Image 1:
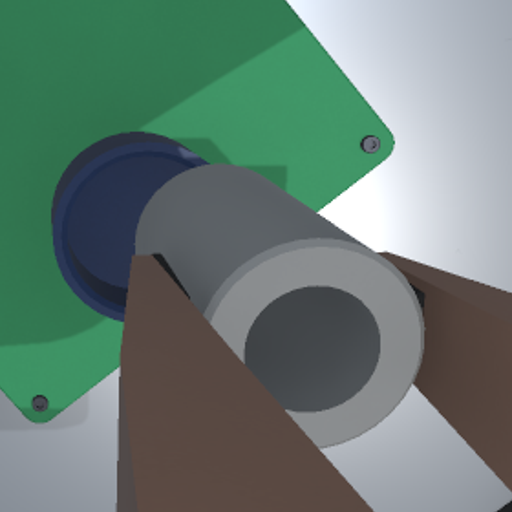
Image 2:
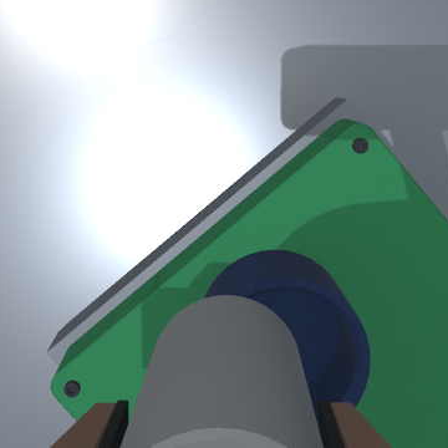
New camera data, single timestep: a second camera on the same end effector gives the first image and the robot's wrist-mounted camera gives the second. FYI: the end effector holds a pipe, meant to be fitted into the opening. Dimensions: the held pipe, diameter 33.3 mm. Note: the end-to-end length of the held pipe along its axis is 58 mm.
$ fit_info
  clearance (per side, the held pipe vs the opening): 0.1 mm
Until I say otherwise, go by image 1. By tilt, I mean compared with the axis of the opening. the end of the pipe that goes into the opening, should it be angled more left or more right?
right
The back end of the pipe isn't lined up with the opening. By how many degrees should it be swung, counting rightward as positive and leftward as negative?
-3°
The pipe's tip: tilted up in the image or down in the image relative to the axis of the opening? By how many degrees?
3° up
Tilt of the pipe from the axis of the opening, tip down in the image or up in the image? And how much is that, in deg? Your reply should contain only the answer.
3° up
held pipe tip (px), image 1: (214, 242)
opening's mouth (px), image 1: (146, 235)
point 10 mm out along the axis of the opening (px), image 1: (152, 245)
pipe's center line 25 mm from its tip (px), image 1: (248, 279)
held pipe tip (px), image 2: (226, 369)
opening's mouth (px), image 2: (285, 363)
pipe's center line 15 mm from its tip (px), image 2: (225, 401)
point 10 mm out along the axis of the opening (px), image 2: (291, 384)
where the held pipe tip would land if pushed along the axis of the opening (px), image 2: (225, 361)
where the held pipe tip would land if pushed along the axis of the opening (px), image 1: (211, 238)
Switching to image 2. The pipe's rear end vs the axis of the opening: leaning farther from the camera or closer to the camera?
closer
